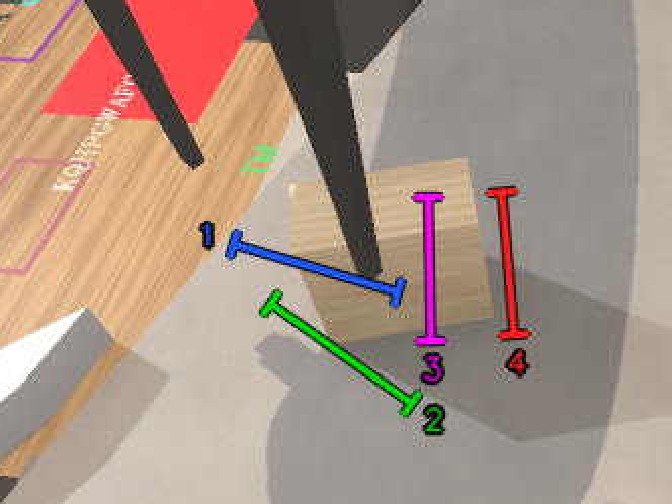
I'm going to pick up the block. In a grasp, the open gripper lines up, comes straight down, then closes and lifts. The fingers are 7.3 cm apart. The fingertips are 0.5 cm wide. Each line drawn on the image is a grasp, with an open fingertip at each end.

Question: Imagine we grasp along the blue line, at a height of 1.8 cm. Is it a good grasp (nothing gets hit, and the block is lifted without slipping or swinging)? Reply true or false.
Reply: false
